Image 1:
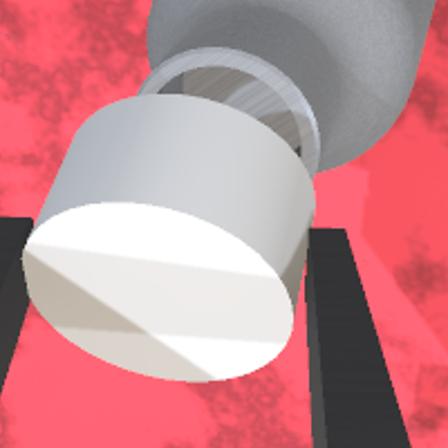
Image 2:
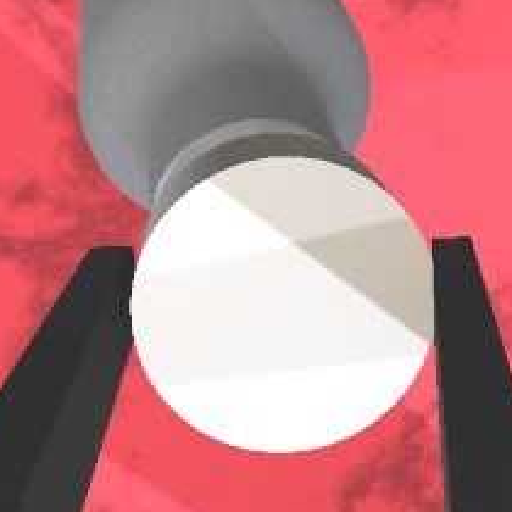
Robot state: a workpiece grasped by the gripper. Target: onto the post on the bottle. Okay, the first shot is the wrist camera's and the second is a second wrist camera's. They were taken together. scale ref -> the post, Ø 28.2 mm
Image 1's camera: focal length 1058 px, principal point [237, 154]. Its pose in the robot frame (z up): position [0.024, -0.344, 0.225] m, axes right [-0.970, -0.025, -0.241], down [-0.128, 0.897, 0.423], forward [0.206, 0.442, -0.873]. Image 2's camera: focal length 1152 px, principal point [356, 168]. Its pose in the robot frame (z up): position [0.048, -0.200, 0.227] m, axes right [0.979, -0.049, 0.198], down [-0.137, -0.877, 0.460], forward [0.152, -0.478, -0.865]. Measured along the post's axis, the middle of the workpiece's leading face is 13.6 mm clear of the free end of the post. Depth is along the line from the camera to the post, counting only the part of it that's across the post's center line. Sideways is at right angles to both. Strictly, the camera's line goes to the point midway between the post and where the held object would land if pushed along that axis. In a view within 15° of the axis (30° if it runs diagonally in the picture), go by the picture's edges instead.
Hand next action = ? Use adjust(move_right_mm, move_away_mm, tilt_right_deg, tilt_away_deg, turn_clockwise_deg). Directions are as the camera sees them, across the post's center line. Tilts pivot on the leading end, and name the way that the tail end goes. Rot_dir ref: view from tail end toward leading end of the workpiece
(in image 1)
adjust(0.3, -0.9, -11, -15, 0)

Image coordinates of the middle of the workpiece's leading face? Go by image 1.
[190, 188]

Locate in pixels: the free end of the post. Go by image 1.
[221, 142]

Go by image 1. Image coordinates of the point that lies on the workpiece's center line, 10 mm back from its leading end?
[172, 245]

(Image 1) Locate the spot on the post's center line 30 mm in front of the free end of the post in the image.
[157, 247]

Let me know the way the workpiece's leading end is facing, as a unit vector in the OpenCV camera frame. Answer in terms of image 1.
[0.19, -0.69, 0.70]

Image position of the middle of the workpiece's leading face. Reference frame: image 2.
[276, 264]

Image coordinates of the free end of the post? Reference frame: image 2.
[257, 215]

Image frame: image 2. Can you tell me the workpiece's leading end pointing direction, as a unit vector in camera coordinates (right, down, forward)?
[-0.13, -0.17, 0.98]

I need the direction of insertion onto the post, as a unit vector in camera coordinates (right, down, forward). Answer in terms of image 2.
[-0.20, -0.46, 0.87]

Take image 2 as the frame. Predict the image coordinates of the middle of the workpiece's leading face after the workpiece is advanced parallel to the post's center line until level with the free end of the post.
[262, 210]

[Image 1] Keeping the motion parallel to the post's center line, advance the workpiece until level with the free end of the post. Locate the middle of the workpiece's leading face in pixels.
[217, 145]

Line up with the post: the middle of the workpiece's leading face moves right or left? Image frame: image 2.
left

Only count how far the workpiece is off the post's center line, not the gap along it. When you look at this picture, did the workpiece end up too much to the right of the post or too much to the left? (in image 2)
right
